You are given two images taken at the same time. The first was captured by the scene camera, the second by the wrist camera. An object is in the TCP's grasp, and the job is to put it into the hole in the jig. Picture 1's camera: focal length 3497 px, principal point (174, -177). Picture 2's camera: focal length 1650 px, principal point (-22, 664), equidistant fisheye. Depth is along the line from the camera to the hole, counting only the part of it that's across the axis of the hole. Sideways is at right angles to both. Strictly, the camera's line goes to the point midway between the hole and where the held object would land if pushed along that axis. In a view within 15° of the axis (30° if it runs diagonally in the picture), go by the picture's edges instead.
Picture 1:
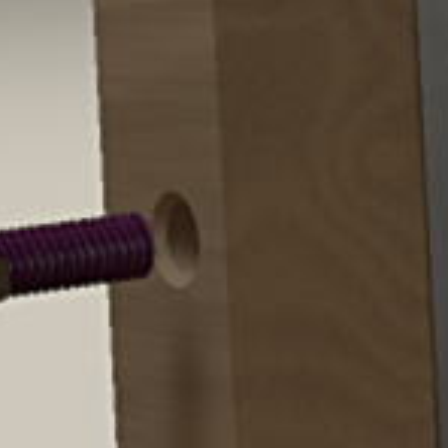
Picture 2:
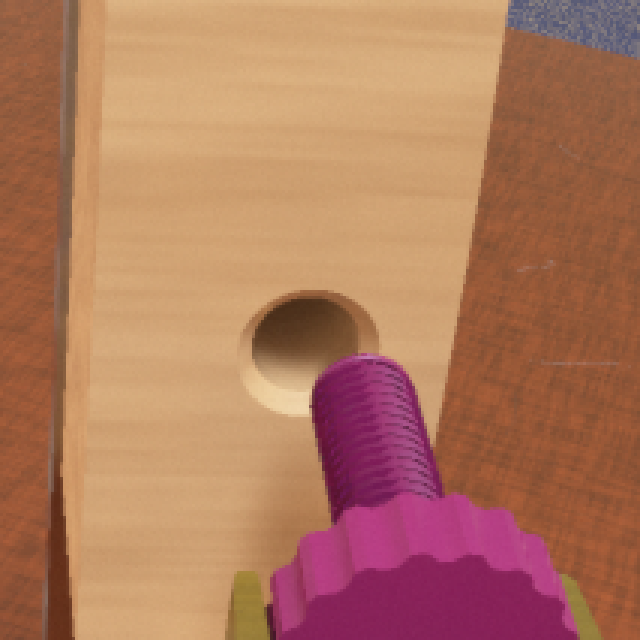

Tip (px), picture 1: (140, 245)
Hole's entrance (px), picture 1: (174, 239)
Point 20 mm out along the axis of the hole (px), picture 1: (74, 250)
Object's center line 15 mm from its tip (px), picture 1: (62, 255)
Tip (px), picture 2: (362, 396)
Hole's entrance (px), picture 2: (308, 353)
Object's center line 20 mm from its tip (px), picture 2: (387, 505)
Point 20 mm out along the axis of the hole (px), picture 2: (340, 449)
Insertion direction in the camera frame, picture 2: [0.00, -0.65, 0.76]
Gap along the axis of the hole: 9 mm
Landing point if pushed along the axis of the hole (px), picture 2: (346, 353)
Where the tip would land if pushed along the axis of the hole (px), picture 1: (187, 240)
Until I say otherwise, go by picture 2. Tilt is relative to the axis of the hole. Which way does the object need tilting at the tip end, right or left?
Left
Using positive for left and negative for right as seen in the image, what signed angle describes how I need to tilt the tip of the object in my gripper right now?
4°
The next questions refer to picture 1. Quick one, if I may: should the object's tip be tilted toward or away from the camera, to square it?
Away
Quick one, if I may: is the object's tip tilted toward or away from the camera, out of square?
Toward
